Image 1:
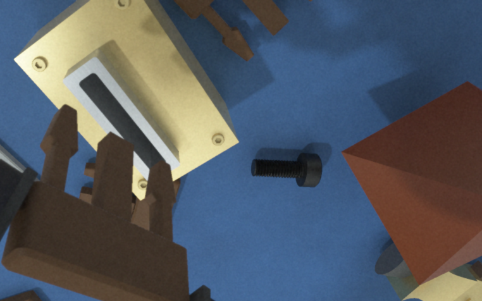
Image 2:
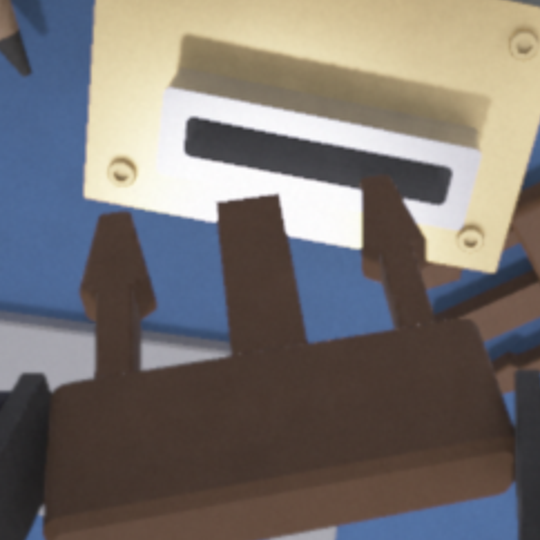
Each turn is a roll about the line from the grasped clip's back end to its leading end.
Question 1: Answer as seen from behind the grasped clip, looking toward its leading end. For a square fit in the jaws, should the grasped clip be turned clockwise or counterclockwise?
counterclockwise
